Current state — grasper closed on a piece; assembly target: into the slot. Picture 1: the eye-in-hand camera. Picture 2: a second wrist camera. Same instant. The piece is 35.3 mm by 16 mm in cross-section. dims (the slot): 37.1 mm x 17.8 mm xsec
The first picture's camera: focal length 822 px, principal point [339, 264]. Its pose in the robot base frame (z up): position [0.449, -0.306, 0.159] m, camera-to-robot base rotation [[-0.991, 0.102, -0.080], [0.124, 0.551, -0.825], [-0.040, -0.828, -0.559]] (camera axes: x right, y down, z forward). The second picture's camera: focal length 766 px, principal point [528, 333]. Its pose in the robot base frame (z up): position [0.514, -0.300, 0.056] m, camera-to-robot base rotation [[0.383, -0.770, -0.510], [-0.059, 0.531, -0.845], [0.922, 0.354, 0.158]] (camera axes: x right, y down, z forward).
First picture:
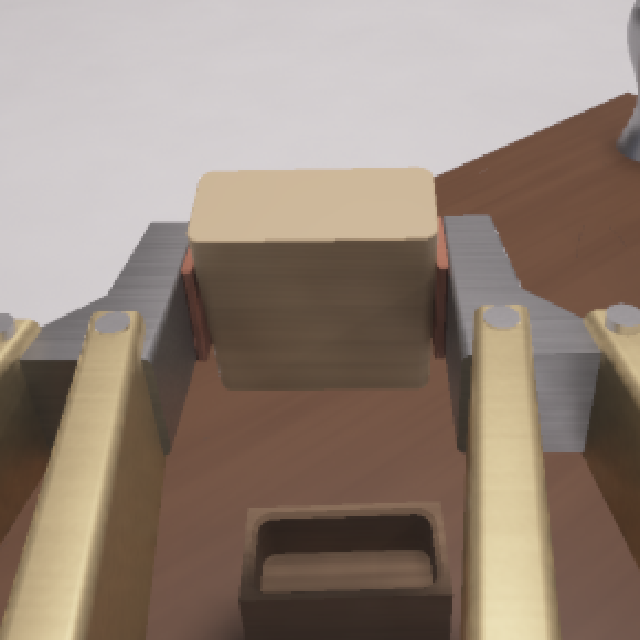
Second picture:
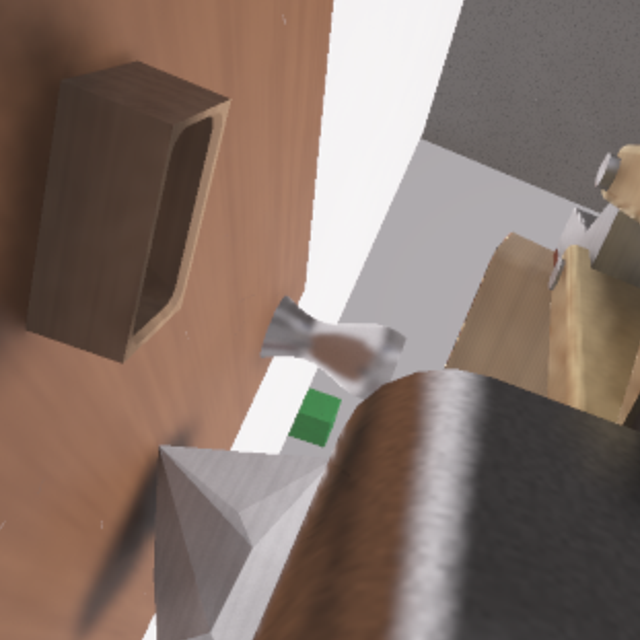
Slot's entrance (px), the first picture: [344, 548]
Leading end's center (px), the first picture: [326, 353]
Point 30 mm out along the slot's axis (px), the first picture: [338, 446]
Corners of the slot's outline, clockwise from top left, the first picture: [258, 516], [430, 510], [439, 583], [251, 590]
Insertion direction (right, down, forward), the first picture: [0.04, 0.83, 0.56]
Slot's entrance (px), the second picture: [177, 229]
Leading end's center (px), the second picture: [467, 326]
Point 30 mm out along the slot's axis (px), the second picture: [350, 295]
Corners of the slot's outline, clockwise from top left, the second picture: [177, 137], [222, 115], [178, 302], [132, 345]
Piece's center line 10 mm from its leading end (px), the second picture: [517, 349]
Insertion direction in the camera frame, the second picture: [-0.92, -0.35, -0.16]
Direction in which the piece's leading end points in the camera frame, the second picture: [-0.90, -0.43, 0.01]
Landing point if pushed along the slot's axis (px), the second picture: [184, 218]
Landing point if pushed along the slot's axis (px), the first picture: [338, 540]
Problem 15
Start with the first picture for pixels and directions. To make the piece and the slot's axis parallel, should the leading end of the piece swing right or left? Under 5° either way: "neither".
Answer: neither
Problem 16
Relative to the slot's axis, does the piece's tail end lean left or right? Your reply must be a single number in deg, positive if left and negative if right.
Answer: +0.6
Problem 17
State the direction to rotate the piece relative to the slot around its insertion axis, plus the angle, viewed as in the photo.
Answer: counterclockwise, 2.1°
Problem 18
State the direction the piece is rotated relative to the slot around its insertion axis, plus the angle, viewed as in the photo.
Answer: clockwise, 2.1°
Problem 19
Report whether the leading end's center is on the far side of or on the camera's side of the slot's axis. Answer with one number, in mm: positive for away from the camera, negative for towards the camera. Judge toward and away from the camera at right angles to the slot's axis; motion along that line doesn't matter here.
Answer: +2.2
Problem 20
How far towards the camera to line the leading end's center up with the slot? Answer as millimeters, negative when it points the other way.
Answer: +2.2
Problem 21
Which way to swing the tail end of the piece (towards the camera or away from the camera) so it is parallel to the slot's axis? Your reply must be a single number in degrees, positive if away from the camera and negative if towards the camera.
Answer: +10.6
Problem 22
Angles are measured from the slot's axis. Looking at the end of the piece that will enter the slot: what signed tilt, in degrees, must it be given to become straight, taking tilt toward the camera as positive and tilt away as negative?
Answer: 10.6°
